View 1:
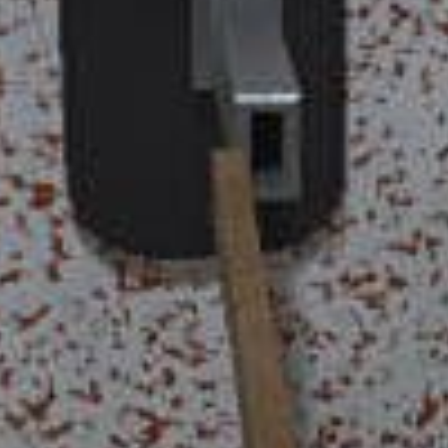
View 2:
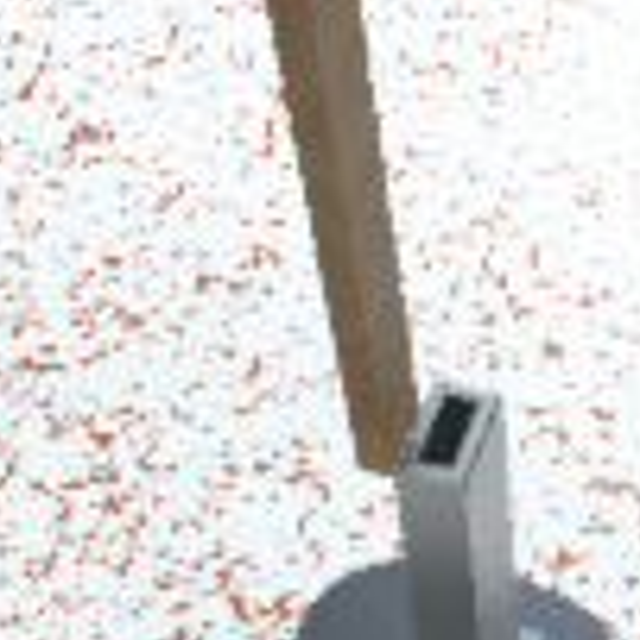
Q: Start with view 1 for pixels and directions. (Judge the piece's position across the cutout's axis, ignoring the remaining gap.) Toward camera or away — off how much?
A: 2.4 mm away from the camera.
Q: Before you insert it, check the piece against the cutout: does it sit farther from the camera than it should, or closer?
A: Farther
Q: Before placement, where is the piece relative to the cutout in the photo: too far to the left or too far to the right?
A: It's too far to the left.
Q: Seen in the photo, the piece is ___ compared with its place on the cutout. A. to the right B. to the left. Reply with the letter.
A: B
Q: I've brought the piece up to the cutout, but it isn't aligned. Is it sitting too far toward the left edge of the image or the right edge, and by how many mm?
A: The left edge, 4.5 mm
